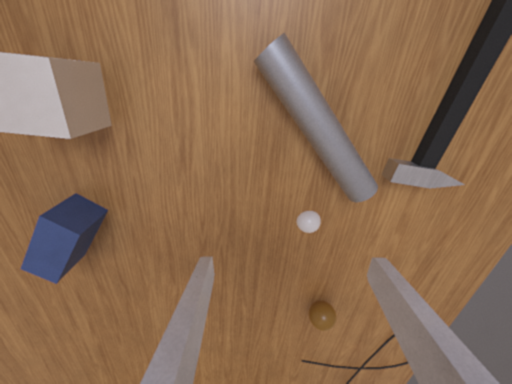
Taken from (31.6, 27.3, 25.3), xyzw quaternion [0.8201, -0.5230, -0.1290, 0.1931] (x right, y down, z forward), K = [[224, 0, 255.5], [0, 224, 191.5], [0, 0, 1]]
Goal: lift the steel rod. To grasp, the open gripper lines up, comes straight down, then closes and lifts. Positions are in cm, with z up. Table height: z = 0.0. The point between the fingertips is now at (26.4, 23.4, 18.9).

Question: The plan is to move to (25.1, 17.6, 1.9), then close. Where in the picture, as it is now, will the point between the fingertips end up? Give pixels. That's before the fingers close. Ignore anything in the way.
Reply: (312, 177)

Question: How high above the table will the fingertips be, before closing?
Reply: 1.9 cm

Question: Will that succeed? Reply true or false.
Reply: false
